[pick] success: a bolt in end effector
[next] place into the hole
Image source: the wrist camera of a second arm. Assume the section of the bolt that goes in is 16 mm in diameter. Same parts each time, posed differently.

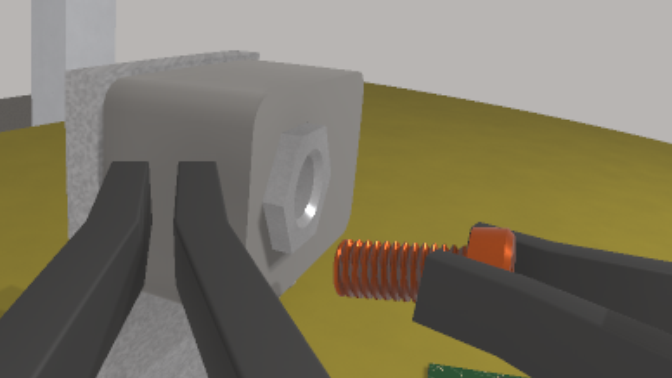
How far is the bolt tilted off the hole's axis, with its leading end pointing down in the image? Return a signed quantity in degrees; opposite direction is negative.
+9
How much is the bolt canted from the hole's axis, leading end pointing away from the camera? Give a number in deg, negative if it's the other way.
+5
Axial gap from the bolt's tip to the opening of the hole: 12 mm

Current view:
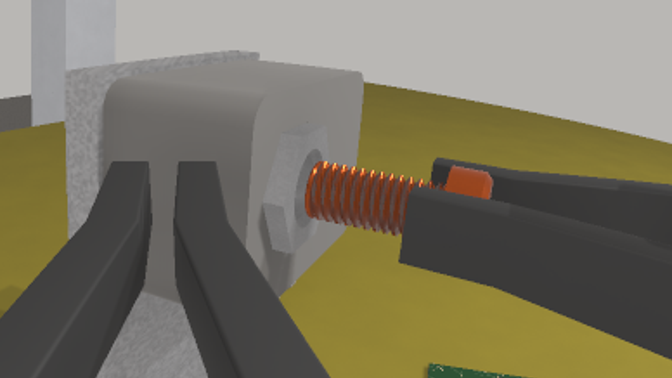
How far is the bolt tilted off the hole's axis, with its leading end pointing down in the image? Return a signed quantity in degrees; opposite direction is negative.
0
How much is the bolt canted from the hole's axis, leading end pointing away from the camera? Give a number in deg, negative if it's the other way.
0
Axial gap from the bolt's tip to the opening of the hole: 1 mm

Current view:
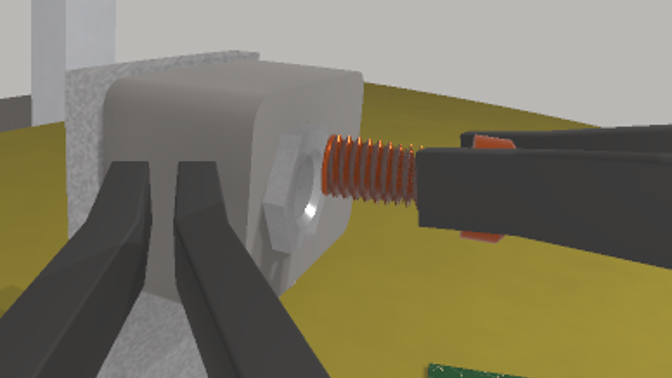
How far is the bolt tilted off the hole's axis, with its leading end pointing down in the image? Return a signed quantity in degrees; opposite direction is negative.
+2
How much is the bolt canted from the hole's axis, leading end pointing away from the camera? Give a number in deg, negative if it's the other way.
-6
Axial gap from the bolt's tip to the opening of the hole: 6 mm

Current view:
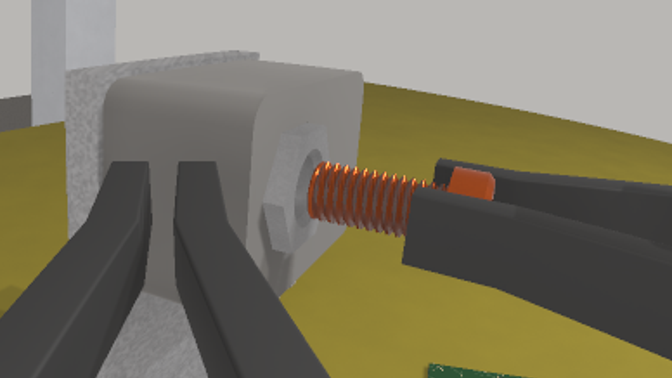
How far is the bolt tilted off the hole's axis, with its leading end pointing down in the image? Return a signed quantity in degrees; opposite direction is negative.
0
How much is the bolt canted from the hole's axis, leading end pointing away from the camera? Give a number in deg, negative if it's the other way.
0
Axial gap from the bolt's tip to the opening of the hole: 2 mm

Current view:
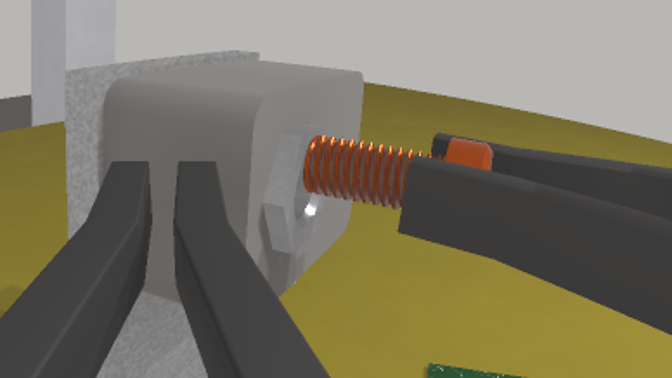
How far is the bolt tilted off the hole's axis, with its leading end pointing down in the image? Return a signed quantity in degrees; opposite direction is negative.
0
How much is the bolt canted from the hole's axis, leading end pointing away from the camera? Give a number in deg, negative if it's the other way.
-1
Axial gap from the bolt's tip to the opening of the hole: 0 mm

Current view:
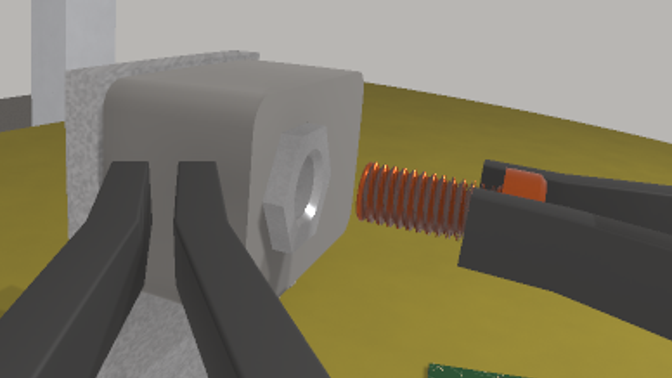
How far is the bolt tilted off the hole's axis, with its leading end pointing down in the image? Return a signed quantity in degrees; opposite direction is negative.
0
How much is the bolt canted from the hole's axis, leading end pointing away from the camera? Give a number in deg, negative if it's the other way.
0
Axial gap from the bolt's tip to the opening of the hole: 15 mm

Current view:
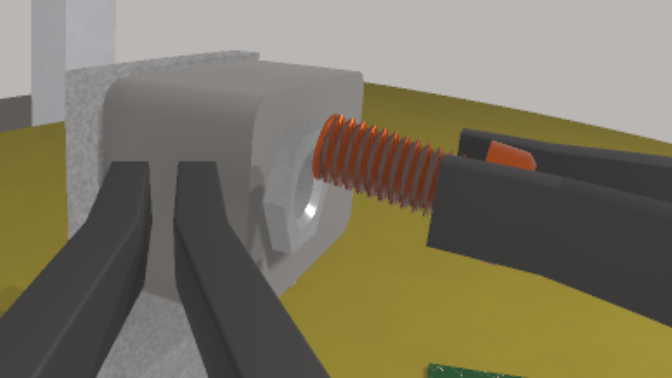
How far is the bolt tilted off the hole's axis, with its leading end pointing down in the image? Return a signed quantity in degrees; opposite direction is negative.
-8
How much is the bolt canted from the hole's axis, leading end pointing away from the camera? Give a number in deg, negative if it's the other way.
-3
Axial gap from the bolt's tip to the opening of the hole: 9 mm
